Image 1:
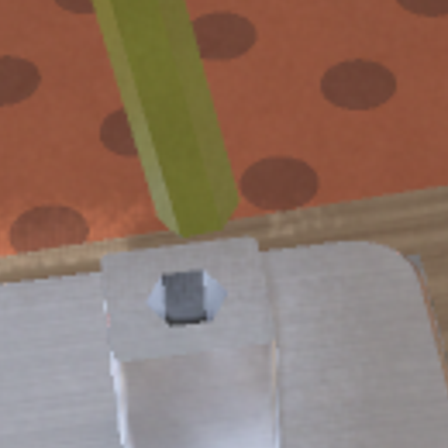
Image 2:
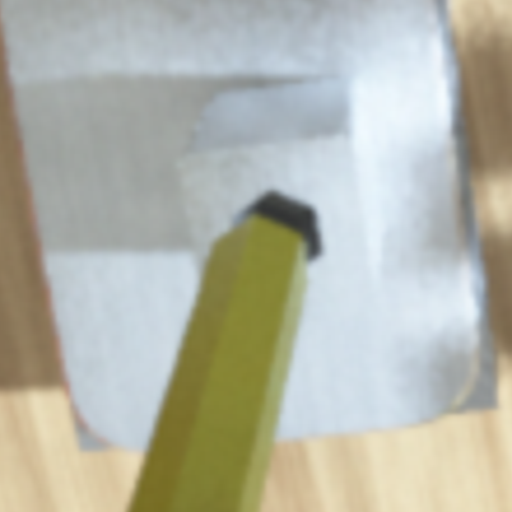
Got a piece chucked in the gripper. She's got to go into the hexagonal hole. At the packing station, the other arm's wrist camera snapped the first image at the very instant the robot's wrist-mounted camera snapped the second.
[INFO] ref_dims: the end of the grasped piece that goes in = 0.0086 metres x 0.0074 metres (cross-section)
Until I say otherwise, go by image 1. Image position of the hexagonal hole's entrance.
[186, 297]
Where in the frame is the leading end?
[199, 209]
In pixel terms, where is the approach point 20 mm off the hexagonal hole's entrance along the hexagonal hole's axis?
[176, 160]
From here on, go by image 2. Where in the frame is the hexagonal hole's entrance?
[277, 235]
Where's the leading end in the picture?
[261, 260]
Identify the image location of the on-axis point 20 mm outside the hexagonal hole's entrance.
[257, 314]
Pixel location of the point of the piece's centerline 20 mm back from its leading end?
[227, 389]
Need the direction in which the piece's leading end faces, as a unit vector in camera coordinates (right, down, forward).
[0.07, -0.31, 0.95]
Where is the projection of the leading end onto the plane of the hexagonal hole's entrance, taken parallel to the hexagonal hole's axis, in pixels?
[274, 215]
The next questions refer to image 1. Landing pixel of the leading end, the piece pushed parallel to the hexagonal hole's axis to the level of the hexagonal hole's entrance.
[205, 295]
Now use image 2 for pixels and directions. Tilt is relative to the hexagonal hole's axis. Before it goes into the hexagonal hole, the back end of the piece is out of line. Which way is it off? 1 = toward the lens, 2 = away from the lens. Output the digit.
2
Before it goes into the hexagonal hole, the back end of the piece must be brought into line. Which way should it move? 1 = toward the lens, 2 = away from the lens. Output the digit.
1
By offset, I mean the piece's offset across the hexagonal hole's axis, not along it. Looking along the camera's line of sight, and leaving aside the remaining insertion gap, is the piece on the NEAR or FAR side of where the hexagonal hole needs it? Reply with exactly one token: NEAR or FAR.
NEAR
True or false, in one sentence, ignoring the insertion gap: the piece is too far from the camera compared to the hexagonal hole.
False, it is not too far from the camera.
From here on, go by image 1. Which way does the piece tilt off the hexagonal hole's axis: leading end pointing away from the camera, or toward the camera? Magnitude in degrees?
3° toward
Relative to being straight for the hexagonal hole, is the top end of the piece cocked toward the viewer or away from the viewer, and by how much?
Away from the viewer, 3°
